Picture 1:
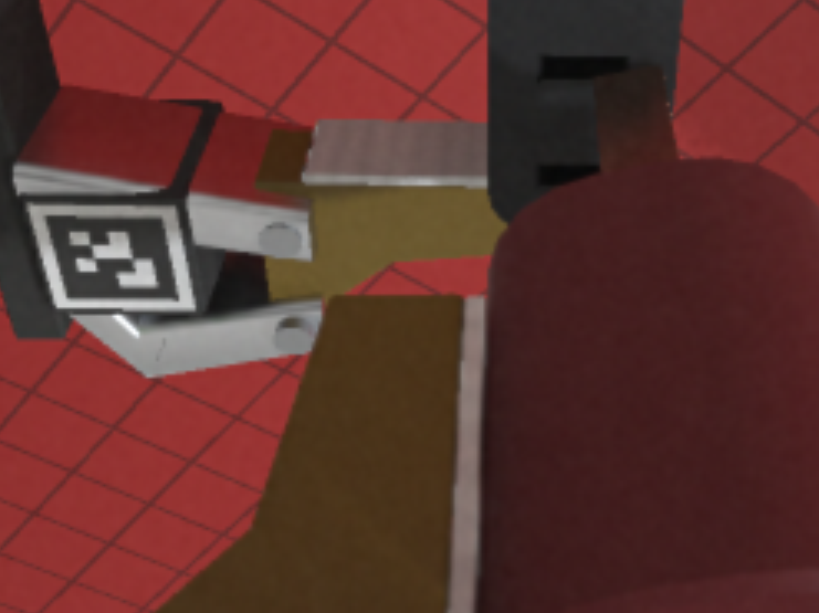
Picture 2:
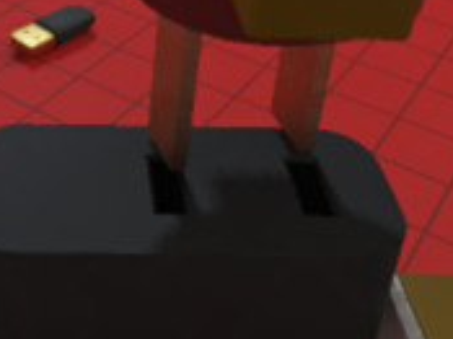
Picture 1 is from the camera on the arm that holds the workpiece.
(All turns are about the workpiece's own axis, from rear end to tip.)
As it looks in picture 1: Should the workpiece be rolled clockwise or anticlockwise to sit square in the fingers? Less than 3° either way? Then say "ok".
clockwise
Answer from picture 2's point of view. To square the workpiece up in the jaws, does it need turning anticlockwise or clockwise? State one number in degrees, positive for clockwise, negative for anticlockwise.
14
